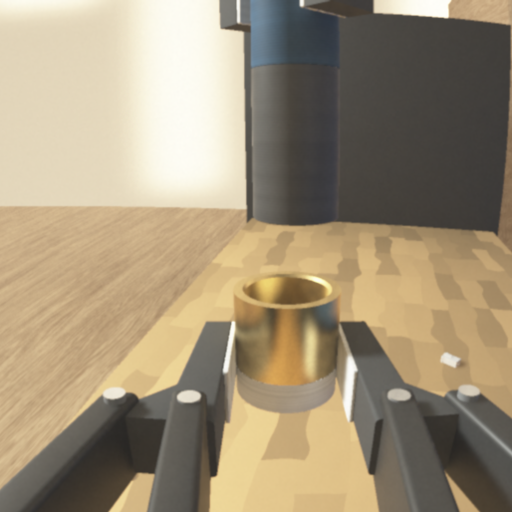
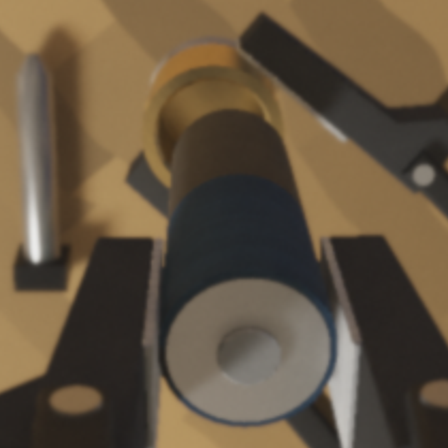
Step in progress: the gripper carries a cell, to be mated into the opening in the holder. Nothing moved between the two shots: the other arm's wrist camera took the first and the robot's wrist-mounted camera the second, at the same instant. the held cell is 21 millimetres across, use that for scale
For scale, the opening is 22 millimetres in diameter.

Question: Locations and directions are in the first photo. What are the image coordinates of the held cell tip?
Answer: (295, 217)
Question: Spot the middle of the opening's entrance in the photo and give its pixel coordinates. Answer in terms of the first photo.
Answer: (287, 287)
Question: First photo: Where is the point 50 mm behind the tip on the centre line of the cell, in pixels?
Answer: (294, 14)
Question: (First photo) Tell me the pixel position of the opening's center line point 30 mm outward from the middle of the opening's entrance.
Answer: (287, 173)
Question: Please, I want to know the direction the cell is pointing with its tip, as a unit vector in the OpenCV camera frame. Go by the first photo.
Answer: [0.01, 0.95, 0.31]
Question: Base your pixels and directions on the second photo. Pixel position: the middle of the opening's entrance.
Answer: (213, 135)
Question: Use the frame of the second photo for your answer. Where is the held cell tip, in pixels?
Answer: (230, 164)
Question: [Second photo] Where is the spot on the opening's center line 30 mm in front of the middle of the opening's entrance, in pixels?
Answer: (215, 185)
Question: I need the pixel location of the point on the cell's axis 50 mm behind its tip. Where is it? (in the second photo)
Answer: (241, 280)
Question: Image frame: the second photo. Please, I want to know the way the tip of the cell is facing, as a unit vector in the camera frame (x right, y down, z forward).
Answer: [0.01, -0.28, 0.96]
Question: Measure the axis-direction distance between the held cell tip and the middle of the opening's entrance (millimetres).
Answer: 19 mm
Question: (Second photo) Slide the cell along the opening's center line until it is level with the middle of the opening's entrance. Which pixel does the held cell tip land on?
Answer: (227, 134)
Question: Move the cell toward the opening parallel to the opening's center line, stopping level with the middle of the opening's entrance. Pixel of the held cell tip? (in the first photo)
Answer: (294, 290)
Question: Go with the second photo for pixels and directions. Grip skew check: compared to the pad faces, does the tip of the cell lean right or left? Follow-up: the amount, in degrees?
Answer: 0°
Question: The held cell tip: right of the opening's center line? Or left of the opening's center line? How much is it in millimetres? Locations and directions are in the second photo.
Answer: right, 3 mm
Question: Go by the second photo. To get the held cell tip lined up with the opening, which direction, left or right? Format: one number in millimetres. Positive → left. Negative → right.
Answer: 3
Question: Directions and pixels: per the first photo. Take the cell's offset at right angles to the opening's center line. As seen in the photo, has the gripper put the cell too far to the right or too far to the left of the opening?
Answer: It has put it too far to the right.
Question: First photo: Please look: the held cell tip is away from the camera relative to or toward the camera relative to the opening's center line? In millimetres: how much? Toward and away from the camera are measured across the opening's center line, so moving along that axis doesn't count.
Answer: toward, 2 mm
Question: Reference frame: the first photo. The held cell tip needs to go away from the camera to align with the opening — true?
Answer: yes
